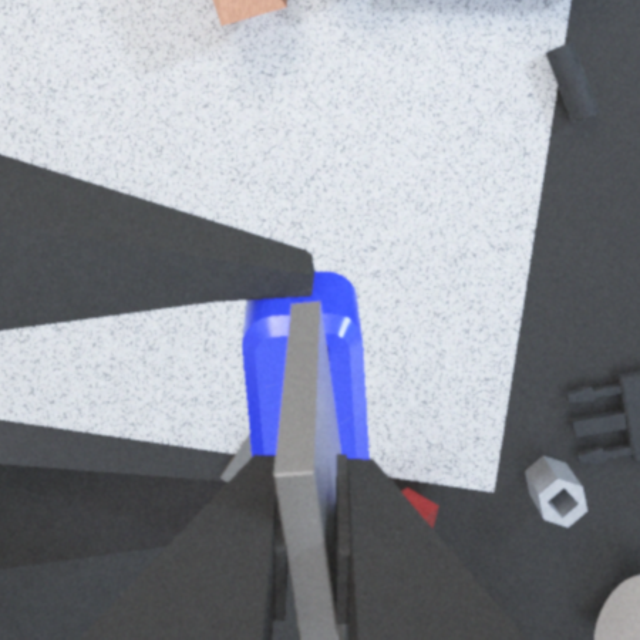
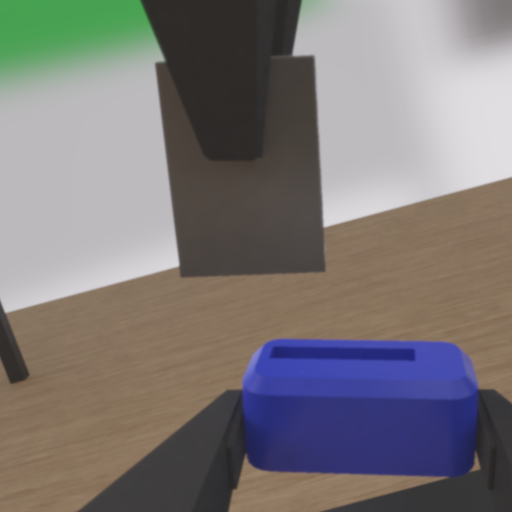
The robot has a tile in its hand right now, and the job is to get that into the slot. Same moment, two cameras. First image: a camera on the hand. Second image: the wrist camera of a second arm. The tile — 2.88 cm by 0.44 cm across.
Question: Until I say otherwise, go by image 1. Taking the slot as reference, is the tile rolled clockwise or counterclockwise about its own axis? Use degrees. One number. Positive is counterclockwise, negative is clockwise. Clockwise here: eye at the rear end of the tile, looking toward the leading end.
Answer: 4
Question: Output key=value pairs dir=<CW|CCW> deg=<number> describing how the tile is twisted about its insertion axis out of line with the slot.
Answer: dir=CCW deg=4
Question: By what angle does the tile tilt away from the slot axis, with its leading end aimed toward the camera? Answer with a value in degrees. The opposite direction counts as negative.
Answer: -1
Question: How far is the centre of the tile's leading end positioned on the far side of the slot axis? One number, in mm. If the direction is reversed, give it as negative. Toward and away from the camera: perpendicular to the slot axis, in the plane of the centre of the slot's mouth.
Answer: -17.6
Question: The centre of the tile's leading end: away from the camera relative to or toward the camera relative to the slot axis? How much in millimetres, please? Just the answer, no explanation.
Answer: Toward, 17.6 mm
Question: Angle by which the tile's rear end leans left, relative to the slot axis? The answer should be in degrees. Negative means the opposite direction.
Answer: 2
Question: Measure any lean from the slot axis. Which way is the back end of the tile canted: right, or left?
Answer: It's canted left.
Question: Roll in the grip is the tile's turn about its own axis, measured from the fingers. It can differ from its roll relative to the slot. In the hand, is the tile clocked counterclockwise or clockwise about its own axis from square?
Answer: Counterclockwise
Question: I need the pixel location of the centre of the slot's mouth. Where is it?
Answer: (318, 421)
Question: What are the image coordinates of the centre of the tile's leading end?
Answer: (317, 387)
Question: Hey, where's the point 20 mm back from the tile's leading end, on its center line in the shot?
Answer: (315, 466)
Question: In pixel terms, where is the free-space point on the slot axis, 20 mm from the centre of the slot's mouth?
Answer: (321, 495)
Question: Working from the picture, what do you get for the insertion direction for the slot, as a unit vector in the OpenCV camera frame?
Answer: [0.04, -0.31, 0.95]
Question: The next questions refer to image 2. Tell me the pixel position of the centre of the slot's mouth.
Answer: (342, 353)
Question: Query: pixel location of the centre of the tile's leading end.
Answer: (254, 271)
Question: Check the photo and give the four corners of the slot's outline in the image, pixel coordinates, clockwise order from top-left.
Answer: (273, 346), (414, 348), (416, 361), (268, 358)
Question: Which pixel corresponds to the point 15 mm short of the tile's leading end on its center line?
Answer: (248, 199)
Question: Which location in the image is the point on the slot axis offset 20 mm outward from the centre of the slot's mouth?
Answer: (341, 260)
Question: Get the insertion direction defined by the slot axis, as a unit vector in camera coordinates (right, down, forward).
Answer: [0.01, 0.97, 0.23]
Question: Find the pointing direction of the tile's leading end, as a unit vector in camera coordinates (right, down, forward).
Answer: [0.04, 0.96, 0.27]
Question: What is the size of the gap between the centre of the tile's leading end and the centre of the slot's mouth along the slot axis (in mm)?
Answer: 17.4 mm
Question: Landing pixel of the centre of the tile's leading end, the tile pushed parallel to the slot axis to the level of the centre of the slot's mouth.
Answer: (258, 350)
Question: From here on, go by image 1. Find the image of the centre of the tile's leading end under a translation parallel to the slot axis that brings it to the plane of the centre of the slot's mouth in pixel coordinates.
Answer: (315, 330)
